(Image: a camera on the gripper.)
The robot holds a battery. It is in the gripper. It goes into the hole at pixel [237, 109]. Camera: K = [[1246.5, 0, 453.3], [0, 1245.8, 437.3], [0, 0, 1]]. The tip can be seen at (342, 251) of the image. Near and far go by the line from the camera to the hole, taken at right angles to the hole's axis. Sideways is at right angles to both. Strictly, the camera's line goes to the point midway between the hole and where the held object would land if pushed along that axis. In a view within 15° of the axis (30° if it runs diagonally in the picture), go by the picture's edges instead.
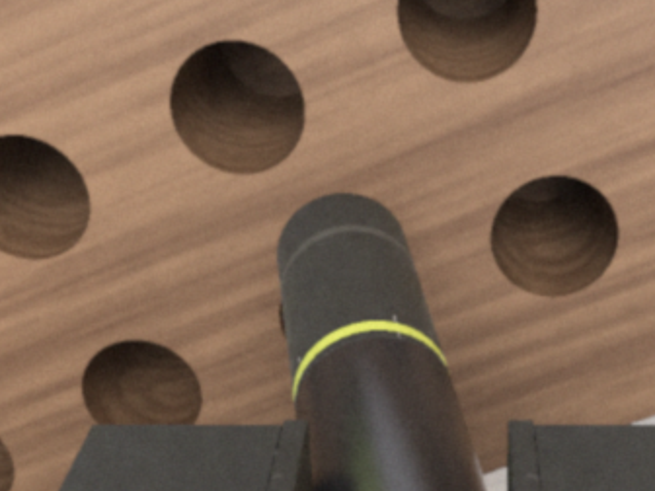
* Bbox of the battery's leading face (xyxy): [279, 193, 404, 307]
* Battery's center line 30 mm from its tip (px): (389, 465)
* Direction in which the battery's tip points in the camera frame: [-0.17, -0.56, 0.81]
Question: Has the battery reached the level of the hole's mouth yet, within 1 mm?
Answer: No
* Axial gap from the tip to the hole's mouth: 7.5 mm
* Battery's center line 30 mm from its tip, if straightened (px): (302, 437)
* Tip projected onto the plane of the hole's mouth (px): (348, 219)
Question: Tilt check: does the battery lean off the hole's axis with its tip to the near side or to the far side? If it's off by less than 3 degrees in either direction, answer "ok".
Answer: ok
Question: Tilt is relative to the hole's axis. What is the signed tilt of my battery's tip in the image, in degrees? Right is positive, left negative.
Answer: -10.7°
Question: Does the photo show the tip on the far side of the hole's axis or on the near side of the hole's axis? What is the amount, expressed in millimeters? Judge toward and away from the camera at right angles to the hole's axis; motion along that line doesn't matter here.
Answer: Far side, 5.5 mm
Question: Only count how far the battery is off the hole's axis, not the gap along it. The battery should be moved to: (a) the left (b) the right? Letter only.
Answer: a
